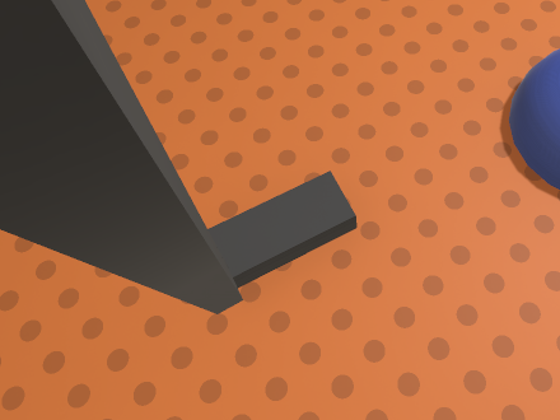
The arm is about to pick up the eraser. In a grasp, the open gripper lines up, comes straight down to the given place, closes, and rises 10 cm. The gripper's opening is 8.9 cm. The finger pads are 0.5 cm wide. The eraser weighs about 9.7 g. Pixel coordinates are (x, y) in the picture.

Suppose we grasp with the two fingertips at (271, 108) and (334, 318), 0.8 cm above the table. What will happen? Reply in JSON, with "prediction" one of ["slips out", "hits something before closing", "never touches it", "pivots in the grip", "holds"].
{"prediction": "holds"}
